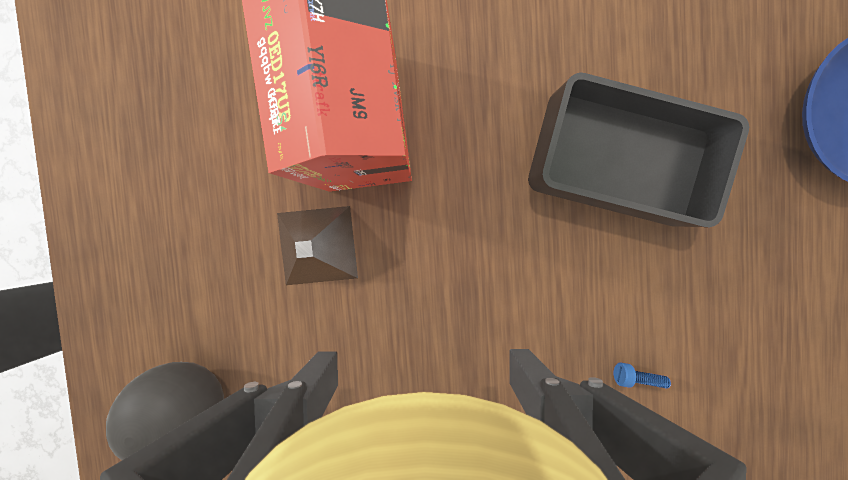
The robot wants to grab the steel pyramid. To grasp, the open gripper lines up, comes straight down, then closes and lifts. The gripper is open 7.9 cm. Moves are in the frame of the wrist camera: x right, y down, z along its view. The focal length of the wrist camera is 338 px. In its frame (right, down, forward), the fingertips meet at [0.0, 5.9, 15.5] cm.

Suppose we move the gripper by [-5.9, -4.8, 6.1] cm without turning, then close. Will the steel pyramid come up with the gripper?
No
